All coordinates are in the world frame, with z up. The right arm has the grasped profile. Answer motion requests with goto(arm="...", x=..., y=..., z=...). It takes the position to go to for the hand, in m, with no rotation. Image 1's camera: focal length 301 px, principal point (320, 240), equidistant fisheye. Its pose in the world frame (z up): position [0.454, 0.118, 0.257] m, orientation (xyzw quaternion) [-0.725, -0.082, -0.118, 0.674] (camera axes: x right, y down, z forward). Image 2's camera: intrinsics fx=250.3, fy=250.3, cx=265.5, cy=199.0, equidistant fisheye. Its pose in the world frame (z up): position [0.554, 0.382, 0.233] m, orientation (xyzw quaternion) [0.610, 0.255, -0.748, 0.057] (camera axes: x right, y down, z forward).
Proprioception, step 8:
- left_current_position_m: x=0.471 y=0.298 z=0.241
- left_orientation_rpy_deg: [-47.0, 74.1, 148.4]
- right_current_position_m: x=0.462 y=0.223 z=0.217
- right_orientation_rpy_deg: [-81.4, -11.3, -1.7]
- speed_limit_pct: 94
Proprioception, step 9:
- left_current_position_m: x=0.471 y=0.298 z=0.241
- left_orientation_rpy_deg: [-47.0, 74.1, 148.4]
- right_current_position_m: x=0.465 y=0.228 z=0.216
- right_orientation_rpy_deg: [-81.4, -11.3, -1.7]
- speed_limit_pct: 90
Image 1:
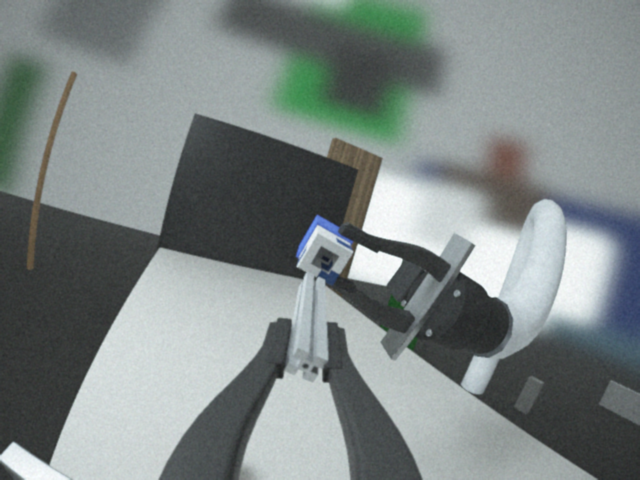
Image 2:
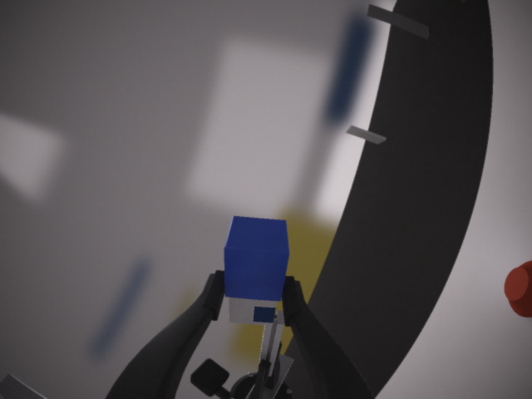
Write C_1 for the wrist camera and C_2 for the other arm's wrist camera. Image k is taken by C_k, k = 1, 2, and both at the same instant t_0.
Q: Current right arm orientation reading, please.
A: [-81.4, -11.3, -1.7]
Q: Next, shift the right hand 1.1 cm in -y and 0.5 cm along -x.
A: goto(arm="right", x=0.460, y=0.217, z=0.216)
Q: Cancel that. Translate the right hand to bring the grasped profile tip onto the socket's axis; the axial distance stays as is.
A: goto(arm="right", x=0.468, y=0.226, z=0.228)
